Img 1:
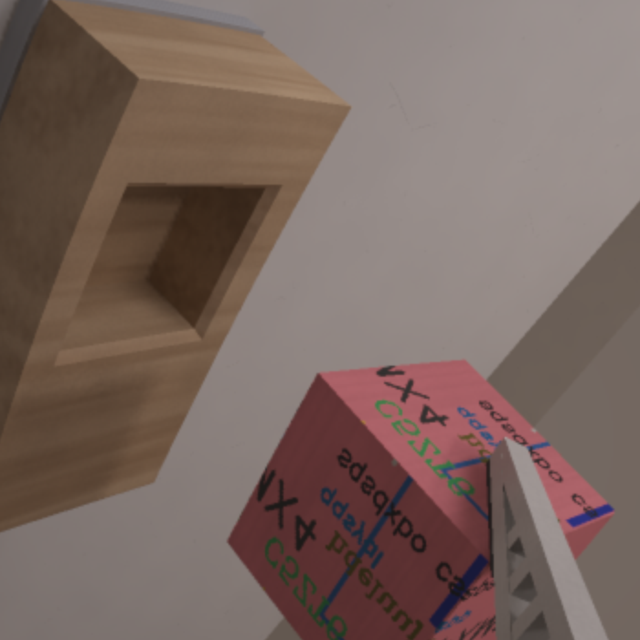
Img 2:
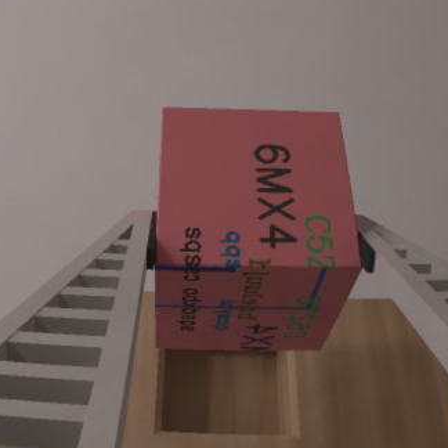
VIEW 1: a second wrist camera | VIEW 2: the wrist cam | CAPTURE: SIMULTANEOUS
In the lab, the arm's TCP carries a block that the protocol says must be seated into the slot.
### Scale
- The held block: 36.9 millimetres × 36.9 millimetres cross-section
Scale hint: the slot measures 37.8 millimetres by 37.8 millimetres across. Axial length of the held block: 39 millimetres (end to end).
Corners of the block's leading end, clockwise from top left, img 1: x=317, y=371, x=463, y=358, x=369, y=503, x=225, y=540
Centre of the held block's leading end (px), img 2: x=237, y=278
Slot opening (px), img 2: x=227, y=374
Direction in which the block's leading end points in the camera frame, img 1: [-0.64, -0.67, 0.37]

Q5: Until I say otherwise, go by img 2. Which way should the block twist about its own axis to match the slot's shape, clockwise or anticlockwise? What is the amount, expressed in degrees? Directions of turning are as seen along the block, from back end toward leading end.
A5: Clockwise, 1°

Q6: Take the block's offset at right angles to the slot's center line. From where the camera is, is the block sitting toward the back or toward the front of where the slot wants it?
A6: front

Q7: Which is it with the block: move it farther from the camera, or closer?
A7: Move it farther from the camera, 3.6 mm.
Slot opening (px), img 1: x=169, y=271
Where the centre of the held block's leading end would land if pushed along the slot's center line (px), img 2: x=215, y=382

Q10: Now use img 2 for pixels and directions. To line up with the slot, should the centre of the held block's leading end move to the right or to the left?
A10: Right
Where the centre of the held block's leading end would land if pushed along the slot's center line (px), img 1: x=164, y=258
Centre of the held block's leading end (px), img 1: x=347, y=446

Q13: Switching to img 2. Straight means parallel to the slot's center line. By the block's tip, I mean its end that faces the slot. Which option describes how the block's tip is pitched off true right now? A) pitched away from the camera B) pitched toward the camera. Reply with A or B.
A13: A

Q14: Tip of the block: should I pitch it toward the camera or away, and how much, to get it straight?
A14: Toward, 8°
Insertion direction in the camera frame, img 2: [-0.02, 0.73, 0.68]
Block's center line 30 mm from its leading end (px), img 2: x=251, y=207
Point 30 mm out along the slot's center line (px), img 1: x=261, y=368
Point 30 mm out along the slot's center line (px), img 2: x=239, y=322
